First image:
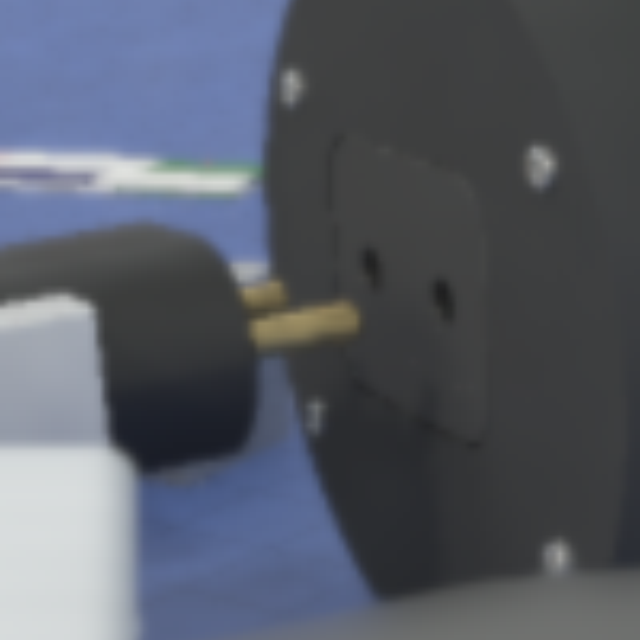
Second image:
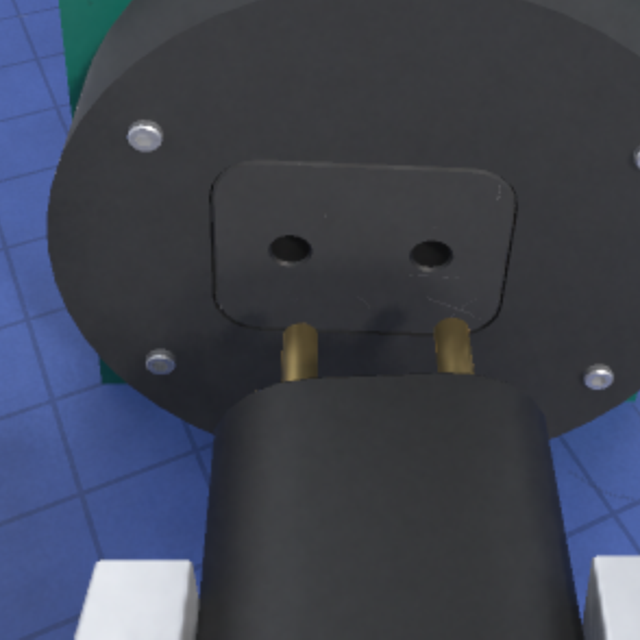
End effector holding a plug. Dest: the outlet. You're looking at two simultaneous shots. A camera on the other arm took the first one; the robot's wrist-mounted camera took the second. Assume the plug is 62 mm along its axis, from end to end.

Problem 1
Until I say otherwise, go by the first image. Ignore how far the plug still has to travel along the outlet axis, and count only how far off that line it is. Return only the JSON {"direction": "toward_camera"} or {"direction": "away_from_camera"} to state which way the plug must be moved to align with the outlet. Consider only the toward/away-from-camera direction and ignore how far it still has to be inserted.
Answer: {"direction": "away_from_camera"}
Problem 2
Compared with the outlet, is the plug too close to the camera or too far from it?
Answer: Too close
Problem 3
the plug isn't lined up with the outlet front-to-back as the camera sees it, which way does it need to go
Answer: back, away from the camera
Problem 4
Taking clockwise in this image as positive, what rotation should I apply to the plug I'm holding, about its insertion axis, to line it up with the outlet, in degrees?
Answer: +4°
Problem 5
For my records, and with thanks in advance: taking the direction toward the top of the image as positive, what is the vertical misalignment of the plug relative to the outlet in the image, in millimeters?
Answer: -1 mm
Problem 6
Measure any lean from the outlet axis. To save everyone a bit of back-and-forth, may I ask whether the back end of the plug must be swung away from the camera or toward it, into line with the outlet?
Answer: Away
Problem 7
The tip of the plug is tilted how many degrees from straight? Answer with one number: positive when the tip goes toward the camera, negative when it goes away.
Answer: -2°
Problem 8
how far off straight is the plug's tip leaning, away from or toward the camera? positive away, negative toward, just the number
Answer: +2°
